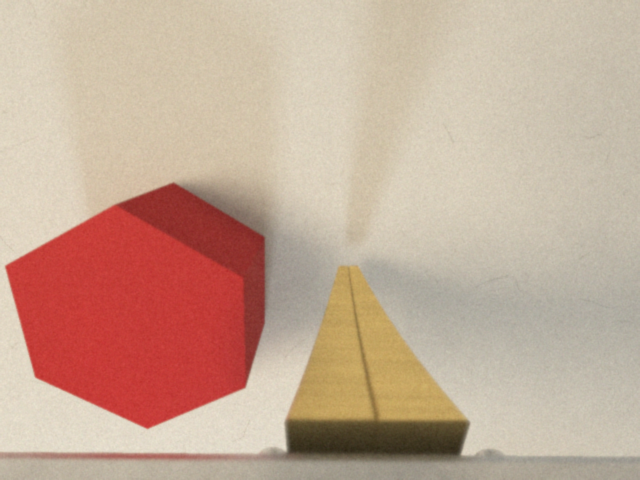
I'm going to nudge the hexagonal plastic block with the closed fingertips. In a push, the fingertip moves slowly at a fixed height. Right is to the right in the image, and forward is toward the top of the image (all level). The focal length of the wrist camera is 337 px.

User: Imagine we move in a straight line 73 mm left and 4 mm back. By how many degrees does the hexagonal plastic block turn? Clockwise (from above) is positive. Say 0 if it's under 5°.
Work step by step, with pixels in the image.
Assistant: The push goes from (347, 281) to (157, 290).
In the image, it goes mostly left.
The center of mass is at (161, 300). Projected to the push's height, it's at (170, 289).
The push's line passes through the center of mass.
Pushing left, through the center of mass, slides it with almost no turn.
Answer: 0
